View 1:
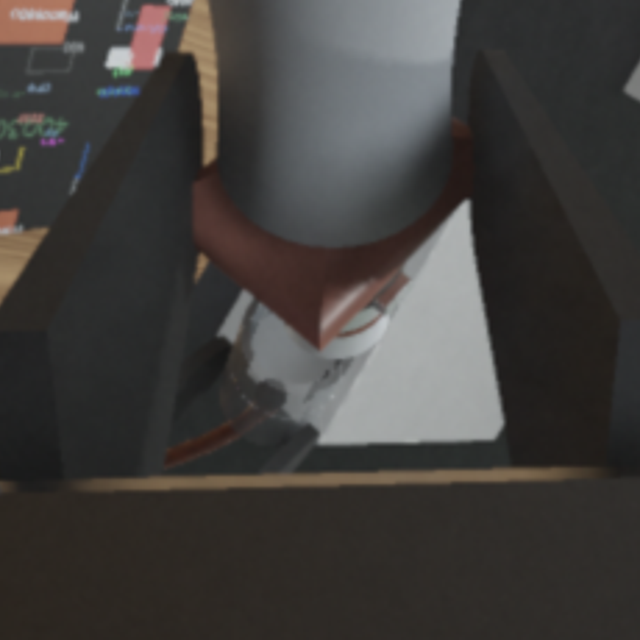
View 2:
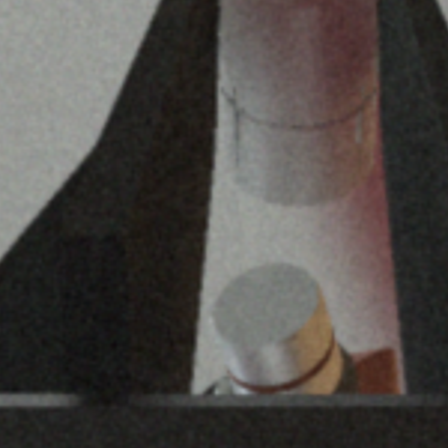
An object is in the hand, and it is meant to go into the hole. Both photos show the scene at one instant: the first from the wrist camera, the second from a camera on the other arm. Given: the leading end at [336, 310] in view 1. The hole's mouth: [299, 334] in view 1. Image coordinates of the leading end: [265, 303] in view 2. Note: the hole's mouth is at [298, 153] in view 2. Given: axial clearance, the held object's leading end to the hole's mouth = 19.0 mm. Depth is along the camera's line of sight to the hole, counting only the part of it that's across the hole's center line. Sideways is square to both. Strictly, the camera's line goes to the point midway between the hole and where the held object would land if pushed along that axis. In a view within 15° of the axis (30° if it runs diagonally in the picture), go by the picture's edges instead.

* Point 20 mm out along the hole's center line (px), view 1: [329, 271]
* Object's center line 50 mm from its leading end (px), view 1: [334, 9]
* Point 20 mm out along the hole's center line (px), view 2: [298, 292]
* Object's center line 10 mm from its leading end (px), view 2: [286, 368]
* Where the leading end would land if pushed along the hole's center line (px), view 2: [262, 170]
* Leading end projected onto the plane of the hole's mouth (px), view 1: [306, 367]
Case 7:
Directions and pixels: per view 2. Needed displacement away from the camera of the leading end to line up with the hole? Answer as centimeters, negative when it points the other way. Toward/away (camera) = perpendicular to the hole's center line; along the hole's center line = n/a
0.2
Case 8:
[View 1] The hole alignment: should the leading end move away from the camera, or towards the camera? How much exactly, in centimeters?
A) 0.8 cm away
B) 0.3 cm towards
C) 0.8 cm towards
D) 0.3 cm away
D
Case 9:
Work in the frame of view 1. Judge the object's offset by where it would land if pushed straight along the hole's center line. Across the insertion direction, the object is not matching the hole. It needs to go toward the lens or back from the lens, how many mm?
Back from the lens, 3 mm.
